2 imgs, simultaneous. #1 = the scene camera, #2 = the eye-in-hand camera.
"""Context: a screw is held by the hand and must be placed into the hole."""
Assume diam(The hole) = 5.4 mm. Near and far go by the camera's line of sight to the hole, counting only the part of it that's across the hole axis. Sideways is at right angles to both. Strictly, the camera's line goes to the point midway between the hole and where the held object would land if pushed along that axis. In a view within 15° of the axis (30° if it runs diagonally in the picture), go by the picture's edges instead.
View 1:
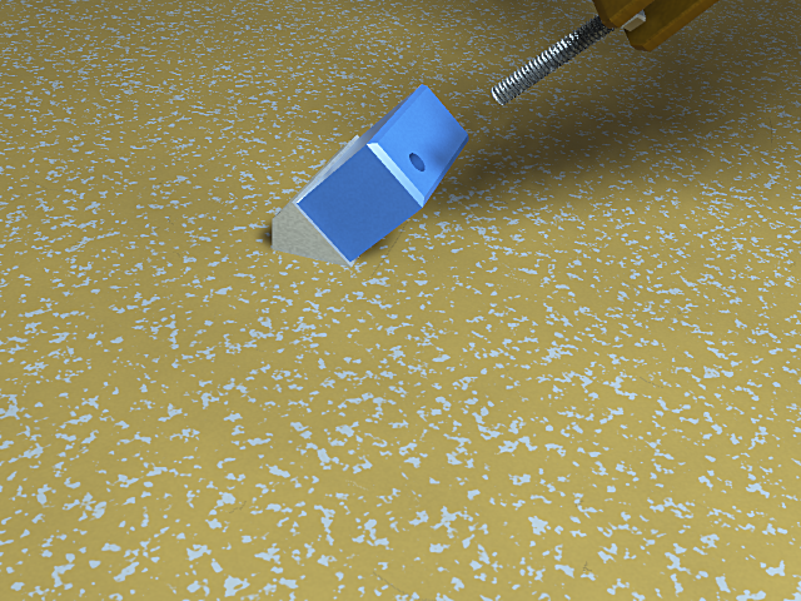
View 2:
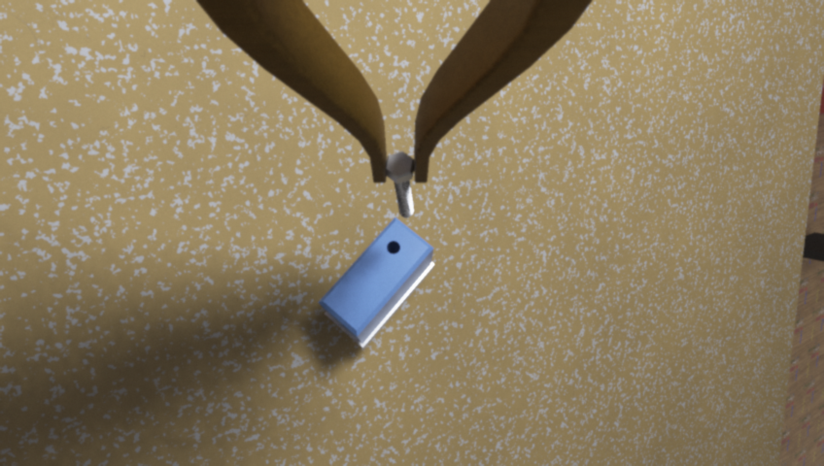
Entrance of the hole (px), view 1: [417, 162]
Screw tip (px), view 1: [497, 96]
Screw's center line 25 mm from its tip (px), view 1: [591, 32]
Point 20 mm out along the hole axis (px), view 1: [476, 115]
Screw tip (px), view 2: [406, 211]
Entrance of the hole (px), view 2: [393, 247]
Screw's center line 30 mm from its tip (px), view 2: [400, 172]
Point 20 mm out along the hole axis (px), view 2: [392, 232]
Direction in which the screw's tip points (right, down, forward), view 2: [0.07, 0.34, 0.94]
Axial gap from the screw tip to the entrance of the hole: 29 mm
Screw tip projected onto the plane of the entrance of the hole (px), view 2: [406, 236]
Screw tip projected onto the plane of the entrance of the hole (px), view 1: [406, 169]
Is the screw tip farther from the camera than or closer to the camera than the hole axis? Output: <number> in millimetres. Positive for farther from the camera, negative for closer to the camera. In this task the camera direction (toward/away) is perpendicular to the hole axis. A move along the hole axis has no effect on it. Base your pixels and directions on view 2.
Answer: 4
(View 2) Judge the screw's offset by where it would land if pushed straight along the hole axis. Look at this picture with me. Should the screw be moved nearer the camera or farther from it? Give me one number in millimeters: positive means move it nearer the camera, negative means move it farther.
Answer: +4 mm
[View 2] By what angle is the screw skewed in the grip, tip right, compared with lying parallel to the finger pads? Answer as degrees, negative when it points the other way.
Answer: 3
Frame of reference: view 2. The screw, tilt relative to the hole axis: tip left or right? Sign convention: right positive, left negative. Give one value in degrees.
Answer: 3
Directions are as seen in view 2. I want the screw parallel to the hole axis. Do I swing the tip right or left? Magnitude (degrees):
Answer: Left, 3 degrees
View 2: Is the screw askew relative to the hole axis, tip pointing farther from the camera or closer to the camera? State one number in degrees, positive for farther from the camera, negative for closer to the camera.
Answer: -2
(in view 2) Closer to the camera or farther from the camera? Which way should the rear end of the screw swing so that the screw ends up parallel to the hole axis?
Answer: Closer
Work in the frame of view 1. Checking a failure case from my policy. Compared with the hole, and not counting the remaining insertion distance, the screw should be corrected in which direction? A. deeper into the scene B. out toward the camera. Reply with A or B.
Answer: A
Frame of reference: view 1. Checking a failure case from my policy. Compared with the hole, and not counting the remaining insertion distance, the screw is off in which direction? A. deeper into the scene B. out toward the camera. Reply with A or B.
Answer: B
